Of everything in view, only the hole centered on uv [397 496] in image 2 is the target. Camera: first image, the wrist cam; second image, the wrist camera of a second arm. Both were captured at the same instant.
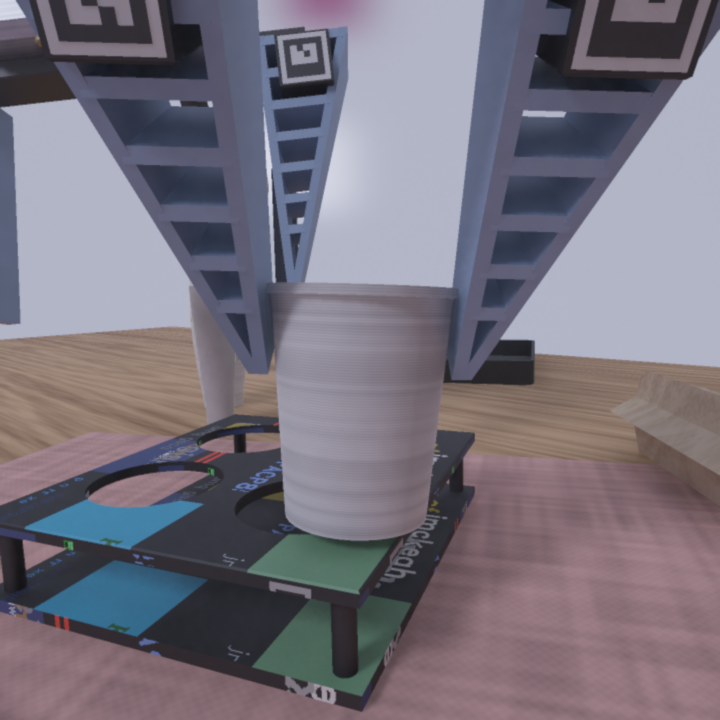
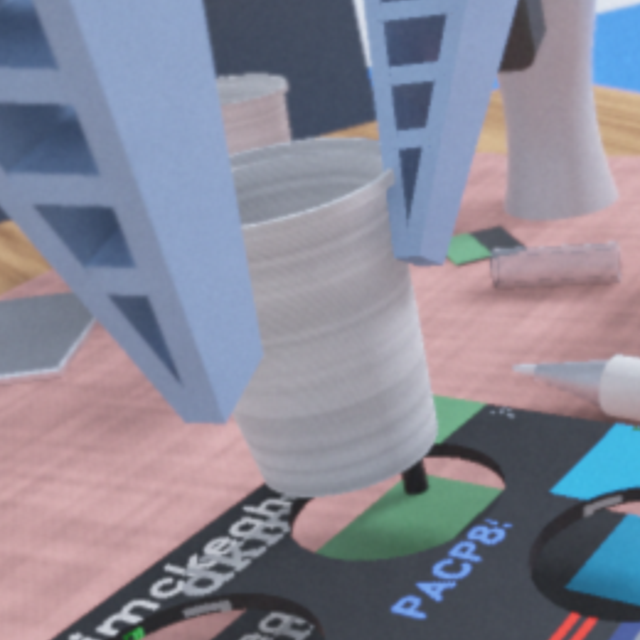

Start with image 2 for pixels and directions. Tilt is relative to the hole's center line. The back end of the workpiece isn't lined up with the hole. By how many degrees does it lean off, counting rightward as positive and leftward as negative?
-3°
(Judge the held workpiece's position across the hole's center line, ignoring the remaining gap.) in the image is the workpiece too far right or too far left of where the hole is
too far left
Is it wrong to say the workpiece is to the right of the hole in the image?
Yes
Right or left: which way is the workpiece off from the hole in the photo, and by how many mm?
Left, 5.8 mm
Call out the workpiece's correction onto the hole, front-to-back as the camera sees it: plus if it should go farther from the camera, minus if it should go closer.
-16.3 mm
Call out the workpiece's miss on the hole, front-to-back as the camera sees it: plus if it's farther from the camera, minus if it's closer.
+16.3 mm
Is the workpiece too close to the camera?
No.
